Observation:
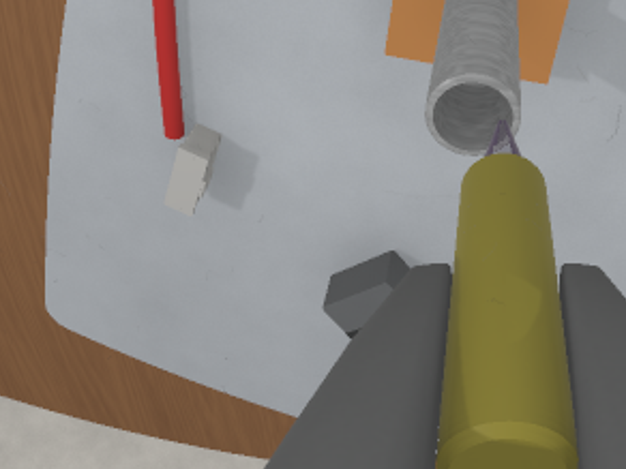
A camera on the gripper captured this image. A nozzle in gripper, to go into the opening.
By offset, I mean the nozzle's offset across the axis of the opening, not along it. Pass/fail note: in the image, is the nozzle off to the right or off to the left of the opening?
Off to the right
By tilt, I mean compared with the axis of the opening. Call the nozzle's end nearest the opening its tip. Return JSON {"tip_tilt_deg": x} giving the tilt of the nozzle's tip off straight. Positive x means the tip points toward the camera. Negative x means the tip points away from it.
{"tip_tilt_deg": -9}
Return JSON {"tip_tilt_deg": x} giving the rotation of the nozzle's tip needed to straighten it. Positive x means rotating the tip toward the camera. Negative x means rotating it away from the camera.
{"tip_tilt_deg": 9}
